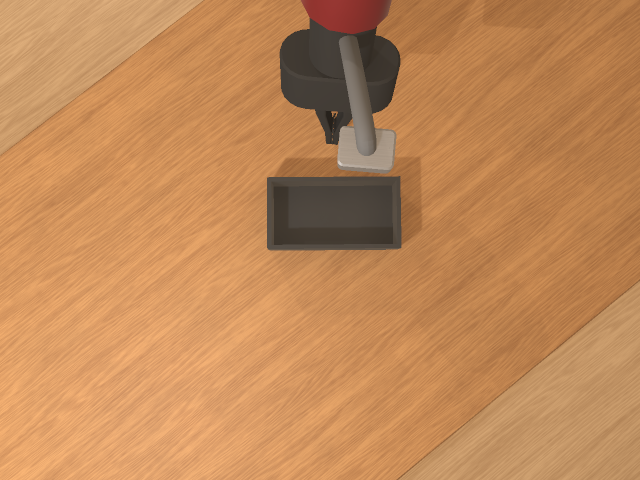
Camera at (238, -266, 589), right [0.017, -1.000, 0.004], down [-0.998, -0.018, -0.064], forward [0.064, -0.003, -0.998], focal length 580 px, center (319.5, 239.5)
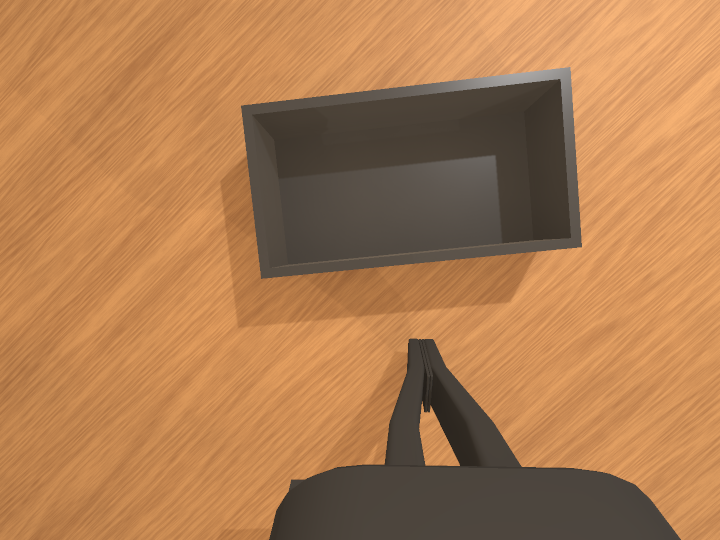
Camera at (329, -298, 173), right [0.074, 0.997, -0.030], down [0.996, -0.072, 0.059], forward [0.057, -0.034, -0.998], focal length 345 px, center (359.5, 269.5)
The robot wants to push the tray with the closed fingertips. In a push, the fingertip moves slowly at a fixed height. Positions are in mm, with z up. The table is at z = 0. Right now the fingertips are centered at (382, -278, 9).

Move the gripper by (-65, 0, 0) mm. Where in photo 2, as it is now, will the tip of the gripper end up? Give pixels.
(410, 220)

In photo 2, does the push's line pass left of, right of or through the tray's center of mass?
Through it

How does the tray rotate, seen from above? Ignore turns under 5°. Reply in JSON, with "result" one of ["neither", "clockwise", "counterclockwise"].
{"result": "neither"}

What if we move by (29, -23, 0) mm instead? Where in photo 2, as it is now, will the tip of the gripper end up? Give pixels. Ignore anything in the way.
(377, 417)

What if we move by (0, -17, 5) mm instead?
(386, 361)

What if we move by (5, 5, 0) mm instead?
(430, 365)

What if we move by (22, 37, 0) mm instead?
(499, 395)
